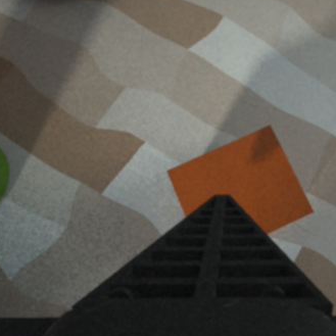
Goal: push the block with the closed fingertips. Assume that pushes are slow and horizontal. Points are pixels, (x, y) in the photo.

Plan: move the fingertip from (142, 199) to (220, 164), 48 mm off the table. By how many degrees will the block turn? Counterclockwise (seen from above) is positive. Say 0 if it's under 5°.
-23
